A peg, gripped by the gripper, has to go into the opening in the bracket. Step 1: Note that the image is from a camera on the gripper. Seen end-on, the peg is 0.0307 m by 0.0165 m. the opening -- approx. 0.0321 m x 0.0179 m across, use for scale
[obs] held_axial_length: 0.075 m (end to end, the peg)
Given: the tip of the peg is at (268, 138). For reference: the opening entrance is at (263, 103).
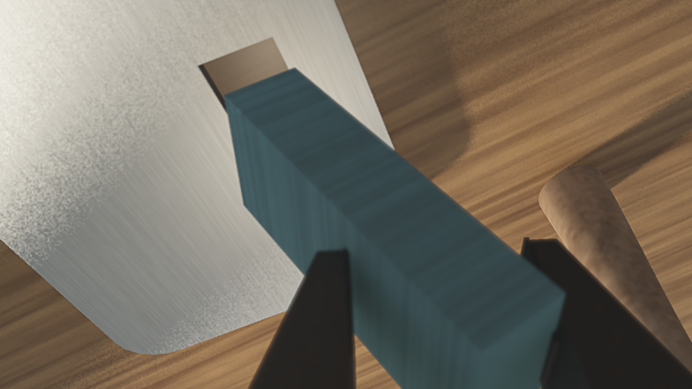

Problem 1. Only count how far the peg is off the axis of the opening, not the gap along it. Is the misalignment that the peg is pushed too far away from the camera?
No
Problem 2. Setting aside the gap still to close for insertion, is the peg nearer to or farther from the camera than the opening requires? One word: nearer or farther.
nearer
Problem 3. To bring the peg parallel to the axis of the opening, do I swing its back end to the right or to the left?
left
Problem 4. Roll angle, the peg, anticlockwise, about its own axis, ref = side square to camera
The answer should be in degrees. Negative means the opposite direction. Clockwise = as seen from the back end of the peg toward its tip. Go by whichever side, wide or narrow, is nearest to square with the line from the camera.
-28
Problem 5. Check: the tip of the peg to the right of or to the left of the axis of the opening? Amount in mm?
0.2 mm left
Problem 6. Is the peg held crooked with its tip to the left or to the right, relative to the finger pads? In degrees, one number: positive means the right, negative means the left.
-33
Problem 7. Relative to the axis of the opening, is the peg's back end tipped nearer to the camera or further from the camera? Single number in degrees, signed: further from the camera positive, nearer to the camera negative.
-1
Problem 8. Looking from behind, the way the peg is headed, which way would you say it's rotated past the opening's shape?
Clockwise.
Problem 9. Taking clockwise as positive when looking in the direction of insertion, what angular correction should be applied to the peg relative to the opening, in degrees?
-18°
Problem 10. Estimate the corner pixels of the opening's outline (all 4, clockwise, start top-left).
(197, 65), (272, 36), (322, 136), (256, 161)
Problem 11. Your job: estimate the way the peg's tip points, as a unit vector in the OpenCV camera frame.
[-0.60, -0.51, 0.61]
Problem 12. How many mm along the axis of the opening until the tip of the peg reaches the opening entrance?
15.3 mm
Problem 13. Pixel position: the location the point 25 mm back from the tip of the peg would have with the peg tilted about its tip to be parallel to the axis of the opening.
(280, 221)
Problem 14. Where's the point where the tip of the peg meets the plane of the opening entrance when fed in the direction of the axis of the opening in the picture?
(262, 97)
